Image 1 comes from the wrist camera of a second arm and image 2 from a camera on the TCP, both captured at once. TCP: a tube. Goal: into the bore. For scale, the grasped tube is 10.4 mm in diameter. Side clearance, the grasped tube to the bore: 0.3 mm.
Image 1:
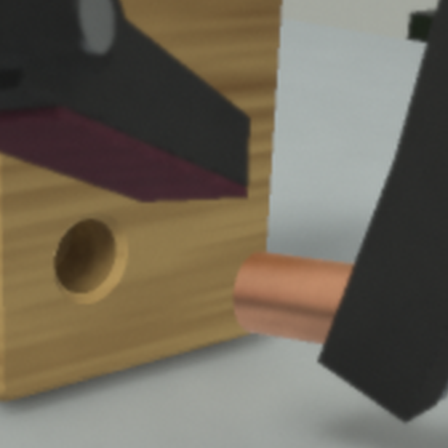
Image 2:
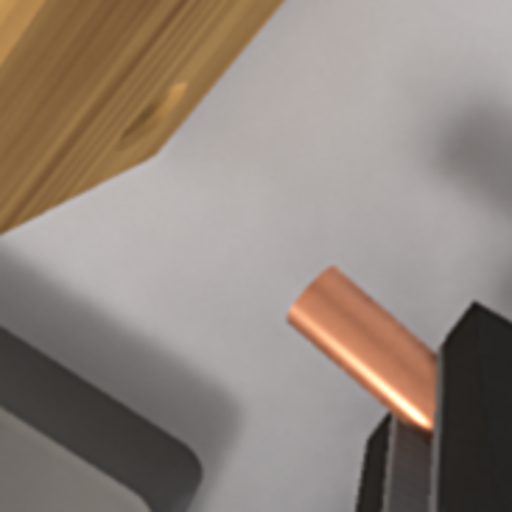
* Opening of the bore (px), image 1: (91, 258)
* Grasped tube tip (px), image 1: (257, 292)
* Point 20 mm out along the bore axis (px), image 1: (184, 296)
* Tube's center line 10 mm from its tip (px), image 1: (323, 302)
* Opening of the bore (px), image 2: (151, 117)
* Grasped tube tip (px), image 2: (311, 294)
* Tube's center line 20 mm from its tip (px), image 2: (419, 388)
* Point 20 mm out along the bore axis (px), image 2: (254, 225)
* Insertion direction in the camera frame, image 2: [-0.68, -0.71, -0.17]
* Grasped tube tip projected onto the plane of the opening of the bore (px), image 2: (142, 117)
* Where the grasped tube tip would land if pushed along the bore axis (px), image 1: (98, 231)
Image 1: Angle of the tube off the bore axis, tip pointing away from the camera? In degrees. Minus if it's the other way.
-6.5
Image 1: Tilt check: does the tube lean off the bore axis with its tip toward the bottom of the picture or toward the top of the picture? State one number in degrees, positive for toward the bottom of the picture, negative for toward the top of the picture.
10.5
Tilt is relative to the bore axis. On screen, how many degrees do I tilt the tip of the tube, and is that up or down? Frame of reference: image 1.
10.5°, up
